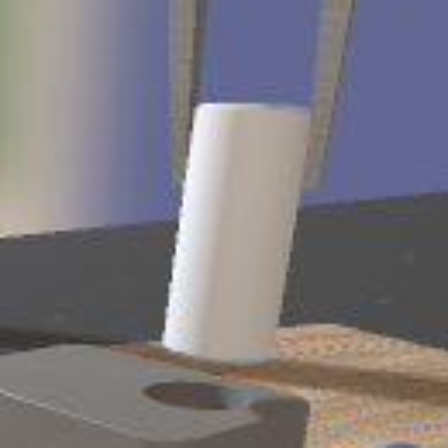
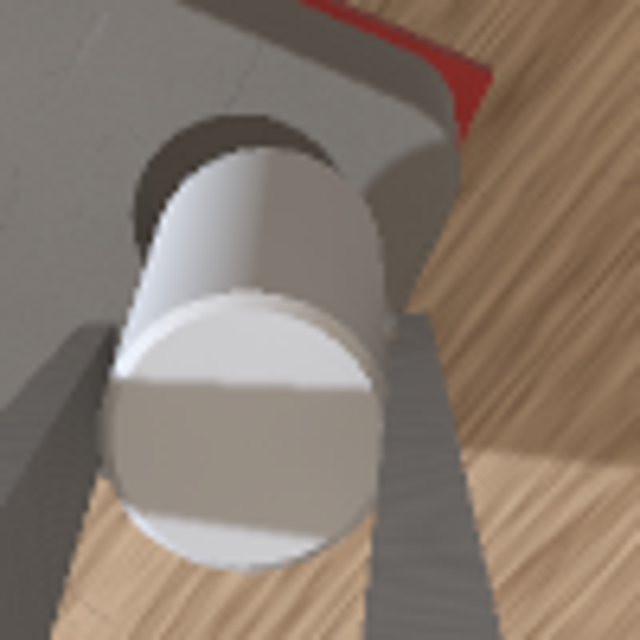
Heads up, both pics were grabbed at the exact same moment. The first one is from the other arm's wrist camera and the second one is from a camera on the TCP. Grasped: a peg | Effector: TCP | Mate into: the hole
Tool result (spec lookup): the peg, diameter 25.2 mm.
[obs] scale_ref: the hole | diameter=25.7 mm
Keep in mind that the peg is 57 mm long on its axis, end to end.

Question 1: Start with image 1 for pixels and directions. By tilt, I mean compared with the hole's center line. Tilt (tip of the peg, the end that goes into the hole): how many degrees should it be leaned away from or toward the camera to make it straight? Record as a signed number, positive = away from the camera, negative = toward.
2°
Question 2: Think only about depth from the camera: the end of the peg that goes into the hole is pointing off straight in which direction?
Toward the camera
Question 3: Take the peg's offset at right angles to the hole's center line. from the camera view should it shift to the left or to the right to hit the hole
to the left
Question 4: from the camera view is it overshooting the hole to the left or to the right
to the right
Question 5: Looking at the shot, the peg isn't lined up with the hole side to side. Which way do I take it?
Left
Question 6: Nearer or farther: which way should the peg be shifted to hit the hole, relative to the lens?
Farther
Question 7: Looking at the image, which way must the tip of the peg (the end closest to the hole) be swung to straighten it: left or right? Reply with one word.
right
